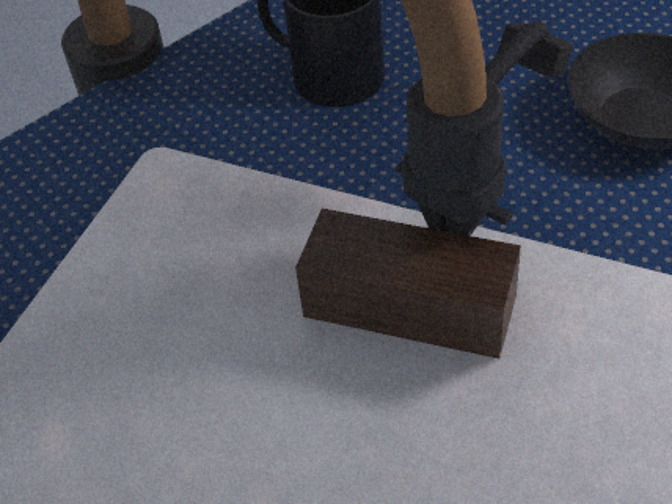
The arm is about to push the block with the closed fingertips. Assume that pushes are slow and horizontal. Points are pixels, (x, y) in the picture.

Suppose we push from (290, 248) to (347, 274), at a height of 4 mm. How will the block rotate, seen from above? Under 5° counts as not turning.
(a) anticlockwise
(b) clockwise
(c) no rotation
c
